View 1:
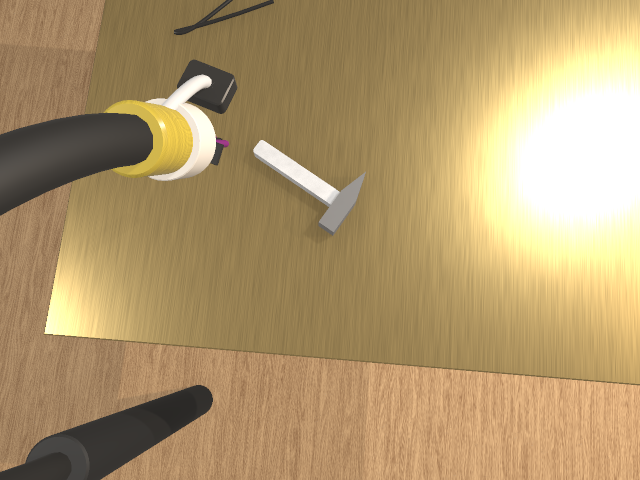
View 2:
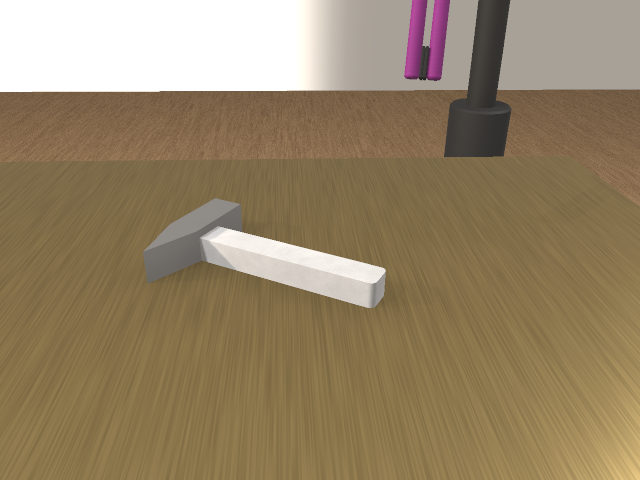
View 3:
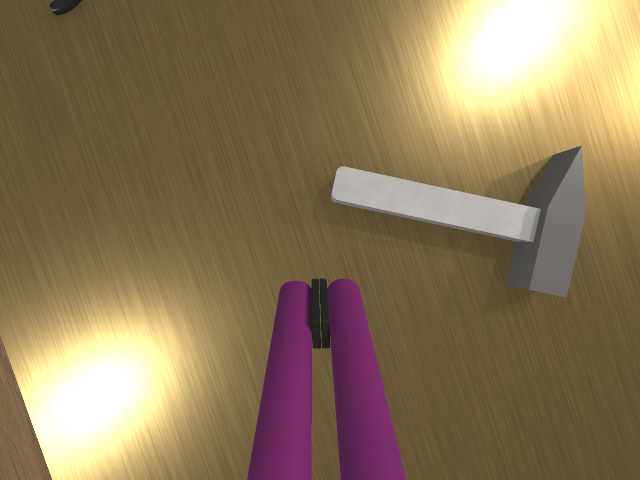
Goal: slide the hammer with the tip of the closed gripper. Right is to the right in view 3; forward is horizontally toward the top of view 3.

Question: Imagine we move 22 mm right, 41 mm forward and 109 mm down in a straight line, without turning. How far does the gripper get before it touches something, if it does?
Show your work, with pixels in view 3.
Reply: Path of the gripper's tip: (319, 290) to (351, 198)
Height above the table: 148 mm to 38 mm
Nothing is in the way.
Answer: All the way
